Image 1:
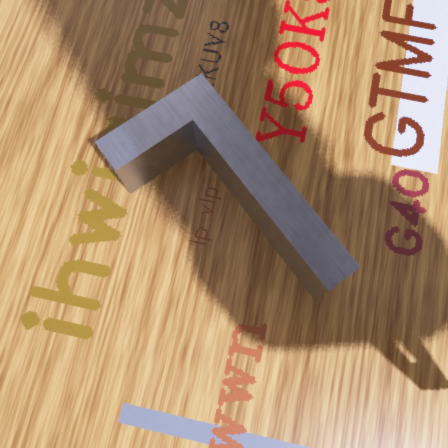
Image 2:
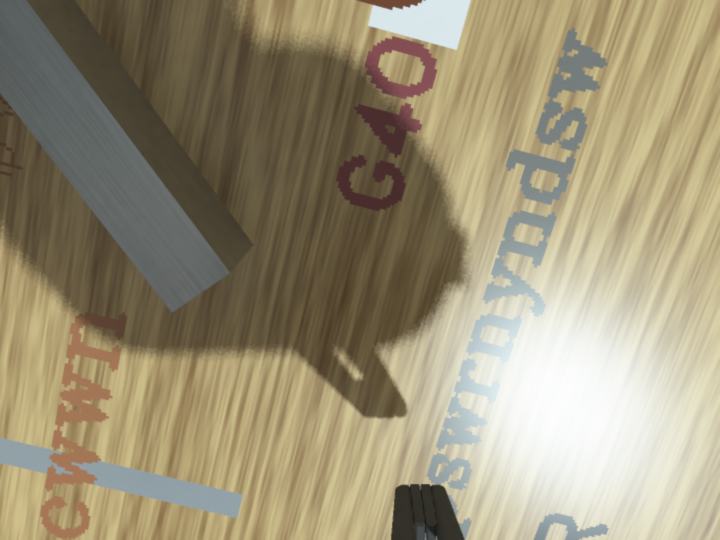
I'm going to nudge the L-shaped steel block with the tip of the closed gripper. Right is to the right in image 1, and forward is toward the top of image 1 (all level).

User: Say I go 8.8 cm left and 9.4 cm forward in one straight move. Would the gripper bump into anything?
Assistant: Yes
